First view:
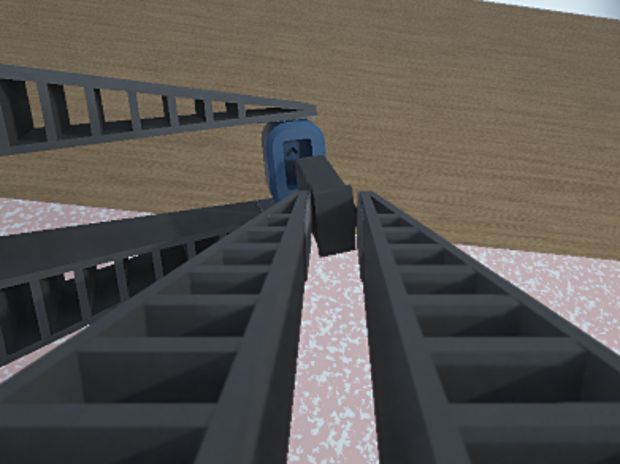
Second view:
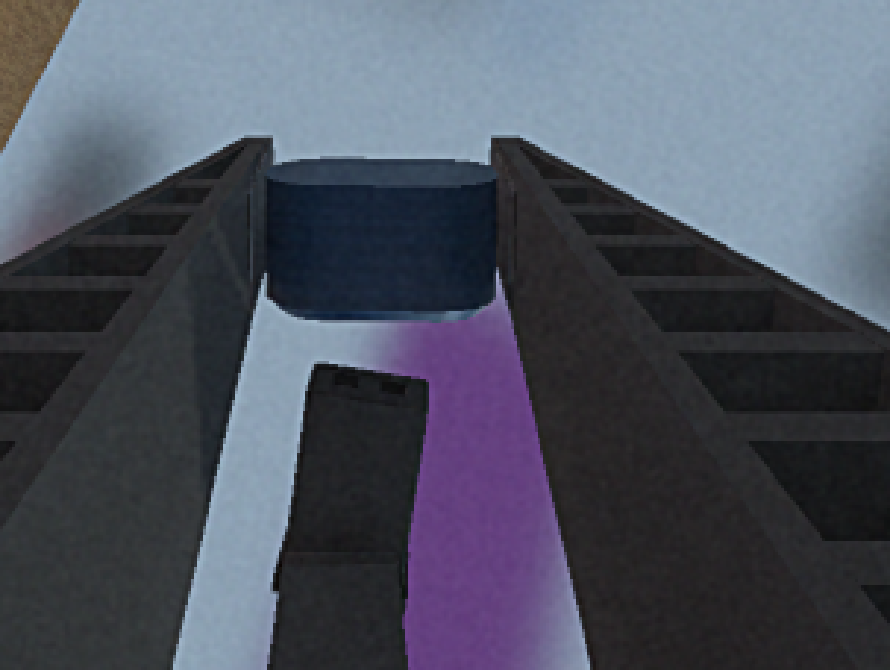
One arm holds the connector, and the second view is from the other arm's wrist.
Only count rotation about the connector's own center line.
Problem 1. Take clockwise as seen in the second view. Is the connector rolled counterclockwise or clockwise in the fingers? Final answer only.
clockwise
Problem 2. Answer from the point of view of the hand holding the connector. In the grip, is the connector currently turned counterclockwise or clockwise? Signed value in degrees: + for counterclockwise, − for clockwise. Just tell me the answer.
+4
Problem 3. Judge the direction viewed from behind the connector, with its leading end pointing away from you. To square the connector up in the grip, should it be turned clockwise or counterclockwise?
clockwise
